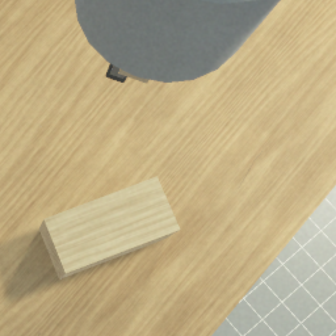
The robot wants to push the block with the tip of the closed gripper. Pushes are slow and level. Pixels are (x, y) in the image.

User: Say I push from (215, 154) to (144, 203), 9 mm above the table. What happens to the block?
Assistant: It slides along with almost no turn.
